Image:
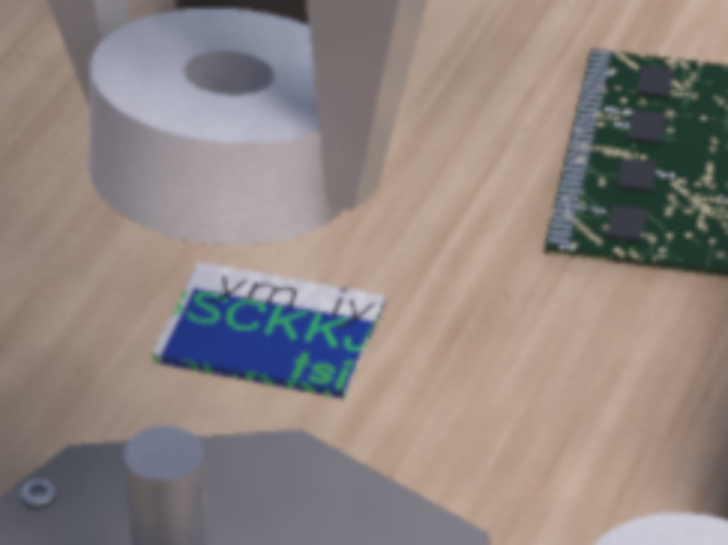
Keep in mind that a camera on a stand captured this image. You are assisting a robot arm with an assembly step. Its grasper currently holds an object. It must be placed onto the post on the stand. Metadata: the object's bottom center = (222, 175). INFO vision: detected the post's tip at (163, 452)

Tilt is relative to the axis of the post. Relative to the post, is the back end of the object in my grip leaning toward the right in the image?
Yes
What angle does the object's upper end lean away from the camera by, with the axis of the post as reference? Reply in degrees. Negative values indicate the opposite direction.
+6
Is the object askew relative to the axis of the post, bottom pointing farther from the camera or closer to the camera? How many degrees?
Closer, 6 degrees
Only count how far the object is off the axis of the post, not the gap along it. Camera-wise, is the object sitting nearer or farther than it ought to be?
farther
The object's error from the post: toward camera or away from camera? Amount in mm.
Away from camera, 9 mm.
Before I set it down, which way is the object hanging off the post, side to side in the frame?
Right
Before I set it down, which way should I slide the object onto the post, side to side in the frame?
Left
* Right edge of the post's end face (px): (203, 450)
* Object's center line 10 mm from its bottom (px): (227, 98)
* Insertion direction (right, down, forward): [-0.01, 0.69, 0.73]
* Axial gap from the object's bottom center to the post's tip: 35 mm
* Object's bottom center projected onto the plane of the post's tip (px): (232, 398)
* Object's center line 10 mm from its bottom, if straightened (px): (219, 103)
